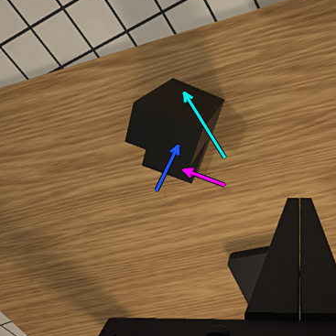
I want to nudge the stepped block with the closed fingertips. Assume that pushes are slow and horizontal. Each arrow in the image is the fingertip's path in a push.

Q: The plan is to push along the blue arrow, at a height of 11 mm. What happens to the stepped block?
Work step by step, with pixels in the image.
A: The push goes from [156, 189] to [177, 146].
In the image, it goes mostly up.
The center of mass is at [179, 128]. Projected to the push's height, it's at [185, 123].
The push's line passes through the center of mass.
Pushing up, through the center of mass, slides it with almost no turn.
Answer: It slides along with almost no turn.
